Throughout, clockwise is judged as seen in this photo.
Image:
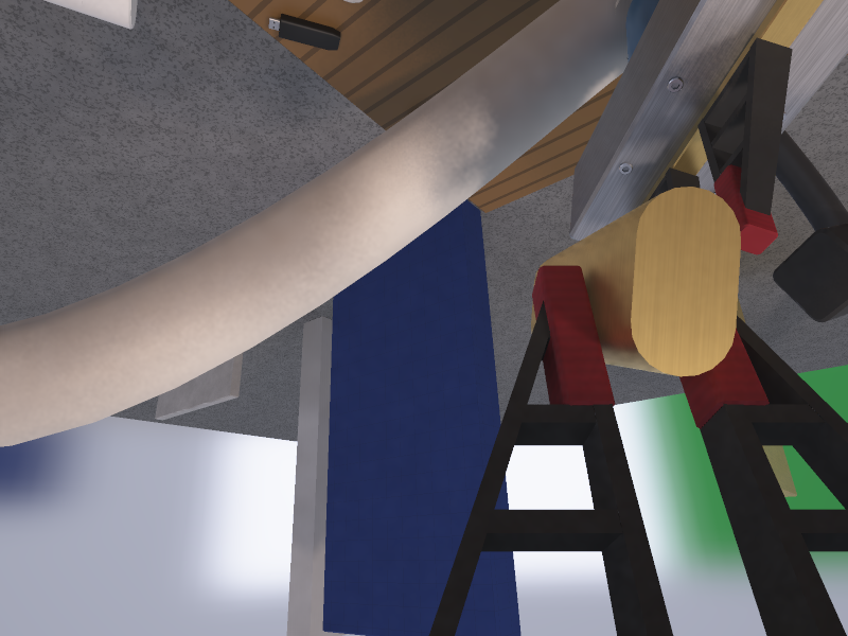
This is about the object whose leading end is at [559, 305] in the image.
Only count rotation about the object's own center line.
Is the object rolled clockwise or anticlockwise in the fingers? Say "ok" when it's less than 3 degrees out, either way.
clockwise

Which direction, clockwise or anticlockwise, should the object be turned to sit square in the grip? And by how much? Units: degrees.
4 degrees anticlockwise
